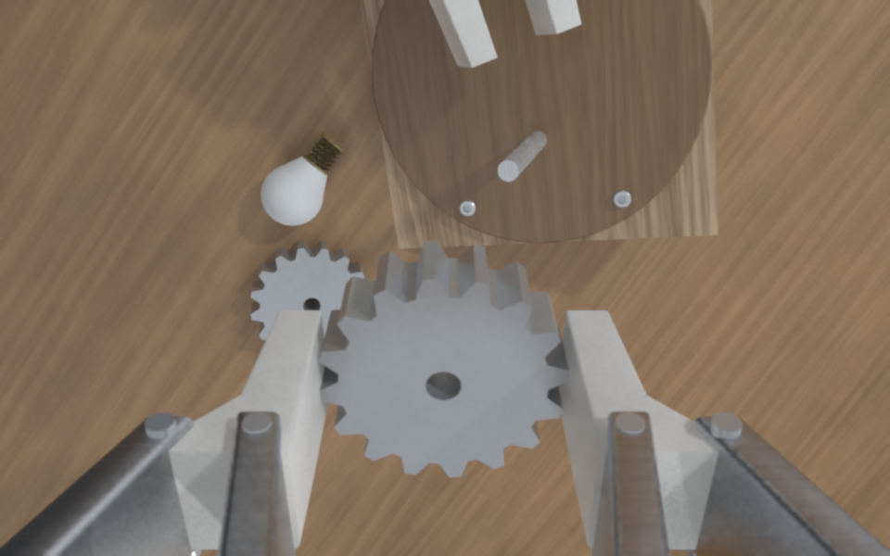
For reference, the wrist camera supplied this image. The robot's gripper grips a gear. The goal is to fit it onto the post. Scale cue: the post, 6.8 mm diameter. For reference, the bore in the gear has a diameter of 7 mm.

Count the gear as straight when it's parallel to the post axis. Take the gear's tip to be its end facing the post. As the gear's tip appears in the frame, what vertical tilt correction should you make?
Tip tilted down
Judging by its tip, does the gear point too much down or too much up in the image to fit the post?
up
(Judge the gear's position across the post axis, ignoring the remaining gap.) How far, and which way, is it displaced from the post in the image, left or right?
7.4 mm right
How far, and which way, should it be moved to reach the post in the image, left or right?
7.4 mm left
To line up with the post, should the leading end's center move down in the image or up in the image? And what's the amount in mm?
up, 14.6 mm
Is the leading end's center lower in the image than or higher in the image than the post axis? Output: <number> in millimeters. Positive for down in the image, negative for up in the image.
14.6
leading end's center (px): (443, 342)
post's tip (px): (508, 171)
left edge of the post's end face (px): (497, 170)
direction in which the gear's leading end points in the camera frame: [0.00, -0.51, 0.86]
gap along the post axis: 97.4 mm
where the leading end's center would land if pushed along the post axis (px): (529, 217)
